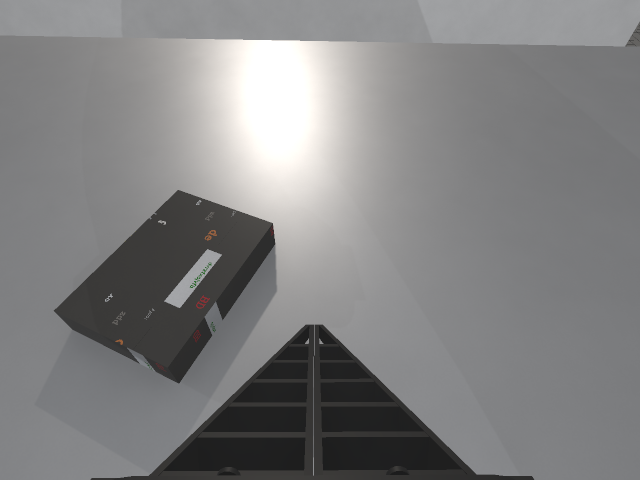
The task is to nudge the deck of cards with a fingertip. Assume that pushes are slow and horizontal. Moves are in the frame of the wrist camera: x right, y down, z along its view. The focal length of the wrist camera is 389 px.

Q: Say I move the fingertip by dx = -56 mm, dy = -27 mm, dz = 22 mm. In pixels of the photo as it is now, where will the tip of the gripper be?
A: (202, 265)

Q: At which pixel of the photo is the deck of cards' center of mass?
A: (178, 273)

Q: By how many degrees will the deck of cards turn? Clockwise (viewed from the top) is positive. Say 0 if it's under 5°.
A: -7

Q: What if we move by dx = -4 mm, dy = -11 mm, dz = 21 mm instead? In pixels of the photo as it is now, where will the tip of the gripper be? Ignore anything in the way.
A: (307, 297)
